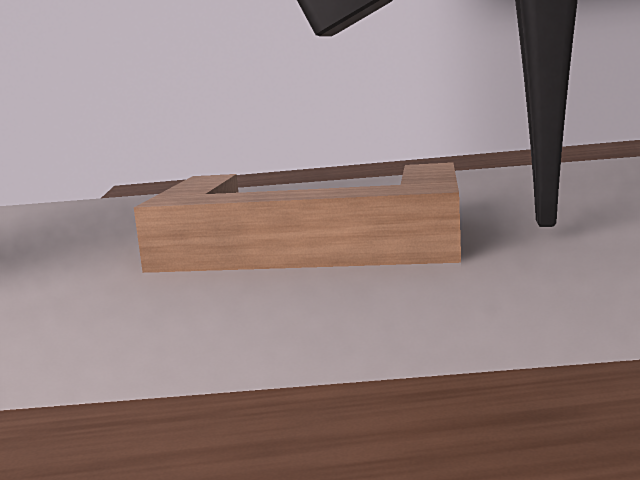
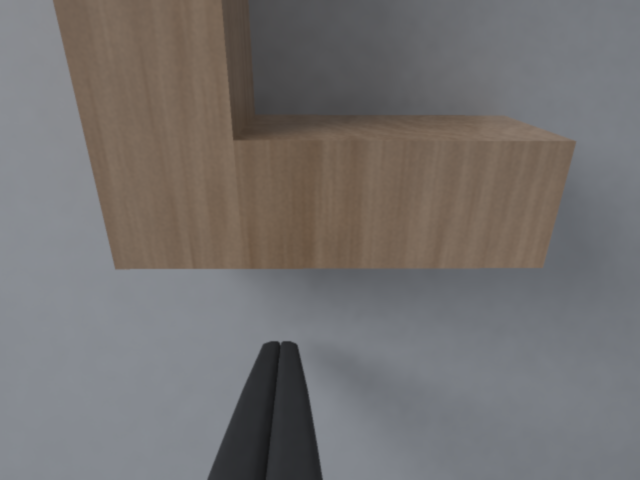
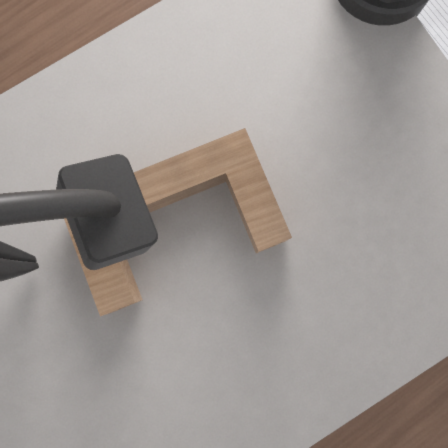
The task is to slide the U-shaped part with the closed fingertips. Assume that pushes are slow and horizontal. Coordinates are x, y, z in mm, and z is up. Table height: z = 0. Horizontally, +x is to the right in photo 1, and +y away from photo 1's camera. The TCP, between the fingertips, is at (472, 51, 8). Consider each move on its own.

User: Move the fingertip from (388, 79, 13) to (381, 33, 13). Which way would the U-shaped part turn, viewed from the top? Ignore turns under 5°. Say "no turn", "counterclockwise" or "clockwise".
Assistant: clockwise

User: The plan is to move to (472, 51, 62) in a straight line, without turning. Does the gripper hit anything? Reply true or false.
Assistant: false

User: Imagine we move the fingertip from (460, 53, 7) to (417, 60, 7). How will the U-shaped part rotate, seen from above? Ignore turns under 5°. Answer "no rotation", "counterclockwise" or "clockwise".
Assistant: no rotation

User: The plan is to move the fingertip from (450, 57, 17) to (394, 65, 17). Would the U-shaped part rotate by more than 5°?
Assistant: No

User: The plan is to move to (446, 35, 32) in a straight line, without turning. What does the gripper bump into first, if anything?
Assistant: Nothing

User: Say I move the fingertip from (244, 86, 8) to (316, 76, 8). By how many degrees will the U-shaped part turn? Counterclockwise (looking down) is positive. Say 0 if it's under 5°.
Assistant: 0

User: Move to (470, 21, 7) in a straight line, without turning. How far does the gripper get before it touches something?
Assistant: All the way

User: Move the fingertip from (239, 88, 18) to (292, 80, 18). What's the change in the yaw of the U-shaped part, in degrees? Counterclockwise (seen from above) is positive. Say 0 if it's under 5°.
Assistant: 0

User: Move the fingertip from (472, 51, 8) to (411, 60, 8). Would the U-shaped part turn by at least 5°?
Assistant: No

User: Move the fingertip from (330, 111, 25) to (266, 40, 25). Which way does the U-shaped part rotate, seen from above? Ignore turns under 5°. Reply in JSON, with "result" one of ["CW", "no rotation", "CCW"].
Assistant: {"result": "CCW"}

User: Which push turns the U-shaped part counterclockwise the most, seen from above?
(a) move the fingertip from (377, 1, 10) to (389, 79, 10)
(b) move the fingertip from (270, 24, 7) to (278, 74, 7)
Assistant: (a)

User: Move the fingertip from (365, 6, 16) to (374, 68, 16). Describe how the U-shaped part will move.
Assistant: It slides, and turns counterclockwise by about 20° (seen from above).

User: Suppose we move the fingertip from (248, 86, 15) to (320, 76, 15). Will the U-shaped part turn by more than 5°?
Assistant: No.

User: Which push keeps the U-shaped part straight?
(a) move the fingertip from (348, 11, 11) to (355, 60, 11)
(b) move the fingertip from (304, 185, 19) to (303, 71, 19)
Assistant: (a)
